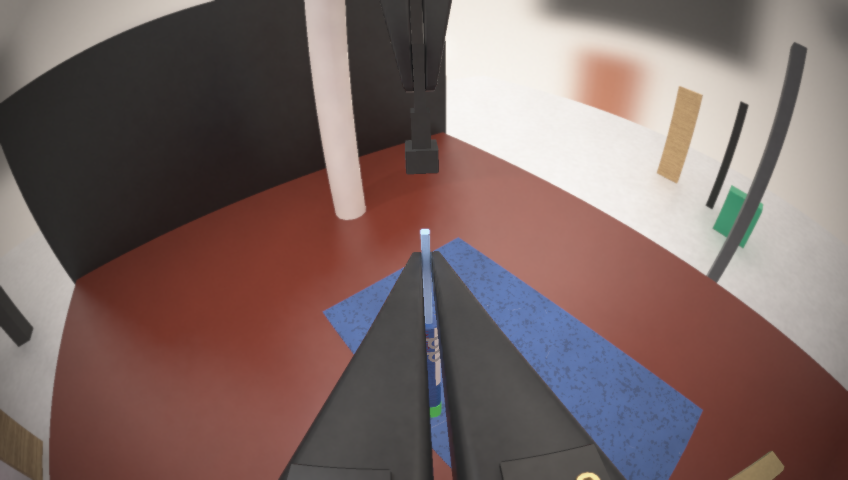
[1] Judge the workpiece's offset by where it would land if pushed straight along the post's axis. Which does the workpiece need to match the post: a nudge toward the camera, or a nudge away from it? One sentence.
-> It needs a nudge toward the camera.
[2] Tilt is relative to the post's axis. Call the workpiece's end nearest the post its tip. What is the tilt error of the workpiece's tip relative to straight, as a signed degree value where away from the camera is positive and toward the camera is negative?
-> +9°
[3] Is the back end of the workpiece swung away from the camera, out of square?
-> No
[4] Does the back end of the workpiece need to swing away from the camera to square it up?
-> Yes
